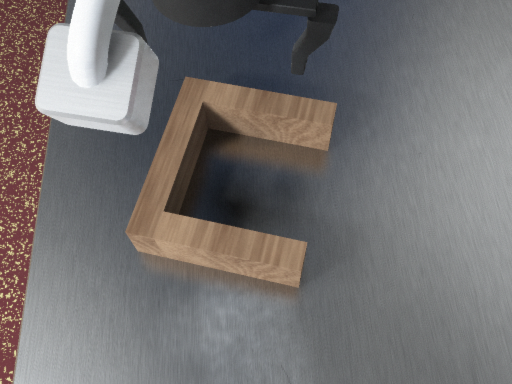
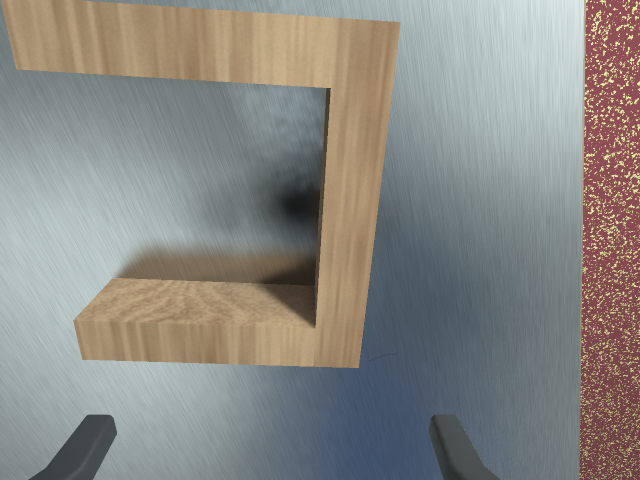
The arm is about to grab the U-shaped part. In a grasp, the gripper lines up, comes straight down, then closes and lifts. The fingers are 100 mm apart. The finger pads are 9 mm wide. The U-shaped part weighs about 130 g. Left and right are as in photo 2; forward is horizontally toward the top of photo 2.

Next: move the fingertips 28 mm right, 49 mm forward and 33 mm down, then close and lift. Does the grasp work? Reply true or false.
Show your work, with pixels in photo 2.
Open fingertips: (211, 239) and (499, 243)
Their height above the table: 43 mm
Way in: clear.
Between the pads: nothing. They close 8 mm short of it.
Answer: false

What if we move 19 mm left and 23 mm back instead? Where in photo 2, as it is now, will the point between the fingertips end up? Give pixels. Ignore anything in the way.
(220, 475)

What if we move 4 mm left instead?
(262, 425)

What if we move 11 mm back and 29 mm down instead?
(281, 384)
